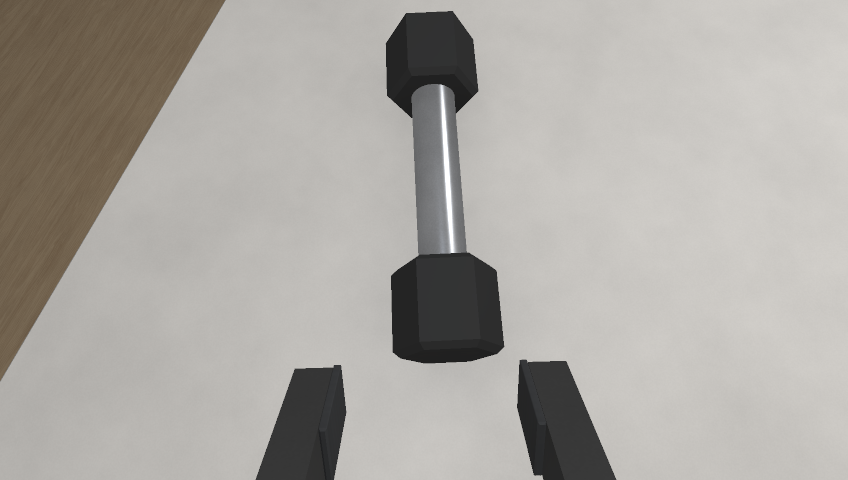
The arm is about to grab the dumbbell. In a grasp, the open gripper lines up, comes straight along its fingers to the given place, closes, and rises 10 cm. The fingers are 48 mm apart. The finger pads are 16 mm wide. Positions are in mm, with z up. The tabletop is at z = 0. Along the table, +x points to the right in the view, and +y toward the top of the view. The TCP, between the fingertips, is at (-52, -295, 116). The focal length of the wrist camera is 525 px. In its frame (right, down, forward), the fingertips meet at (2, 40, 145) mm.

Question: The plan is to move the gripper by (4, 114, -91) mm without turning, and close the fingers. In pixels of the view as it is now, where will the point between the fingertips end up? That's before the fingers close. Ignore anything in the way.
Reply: (437, 177)

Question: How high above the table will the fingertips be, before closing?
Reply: 26 mm

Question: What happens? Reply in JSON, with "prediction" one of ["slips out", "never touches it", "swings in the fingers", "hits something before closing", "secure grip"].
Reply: {"prediction": "secure grip"}
